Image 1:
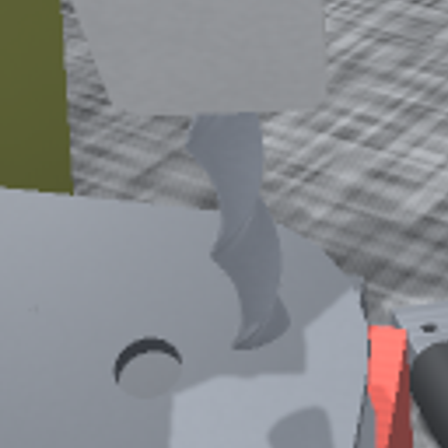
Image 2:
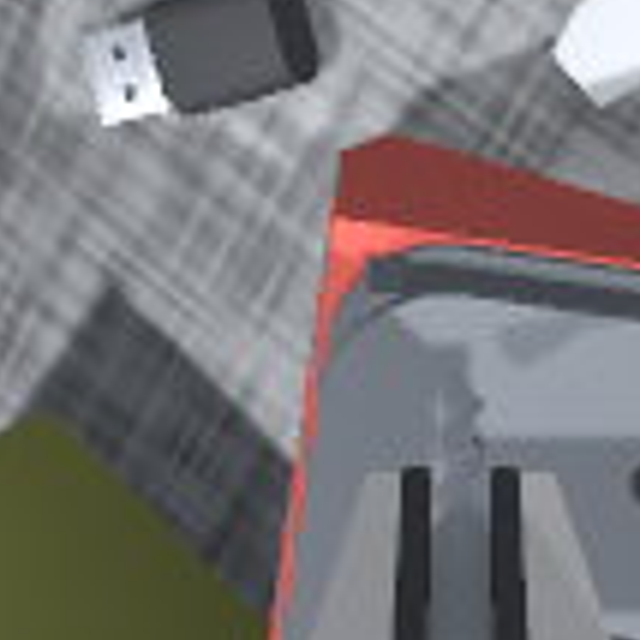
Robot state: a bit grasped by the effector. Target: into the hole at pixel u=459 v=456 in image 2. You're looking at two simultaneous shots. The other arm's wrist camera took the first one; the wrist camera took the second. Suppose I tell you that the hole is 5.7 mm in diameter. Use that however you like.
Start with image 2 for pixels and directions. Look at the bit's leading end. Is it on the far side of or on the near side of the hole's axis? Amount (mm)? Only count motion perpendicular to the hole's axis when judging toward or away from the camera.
Near side, 10.0 mm
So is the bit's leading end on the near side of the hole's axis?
Yes
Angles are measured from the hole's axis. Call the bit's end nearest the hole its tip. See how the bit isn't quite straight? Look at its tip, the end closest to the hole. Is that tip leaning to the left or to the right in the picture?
Right
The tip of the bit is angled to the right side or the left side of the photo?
It is angled to the right side.
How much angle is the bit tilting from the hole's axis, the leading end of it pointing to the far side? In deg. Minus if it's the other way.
-0.2
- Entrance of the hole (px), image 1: (147, 367)
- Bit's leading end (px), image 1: (260, 332)
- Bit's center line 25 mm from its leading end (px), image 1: (224, 144)
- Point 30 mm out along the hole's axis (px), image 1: (82, 162)
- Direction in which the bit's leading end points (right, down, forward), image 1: [0.09, 0.57, 0.82]
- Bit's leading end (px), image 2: (460, 389)
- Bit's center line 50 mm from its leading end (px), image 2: (460, 607)
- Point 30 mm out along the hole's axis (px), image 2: (468, 578)
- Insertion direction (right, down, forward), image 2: [-0.03, -0.42, 0.91]
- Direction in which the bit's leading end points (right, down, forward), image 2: [0.00, -0.43, 0.90]
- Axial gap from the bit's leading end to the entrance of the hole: 5.4 mm
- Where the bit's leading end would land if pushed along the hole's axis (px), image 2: (459, 370)
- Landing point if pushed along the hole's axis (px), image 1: (267, 364)
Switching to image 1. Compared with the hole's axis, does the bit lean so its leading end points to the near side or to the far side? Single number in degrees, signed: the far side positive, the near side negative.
-1.7
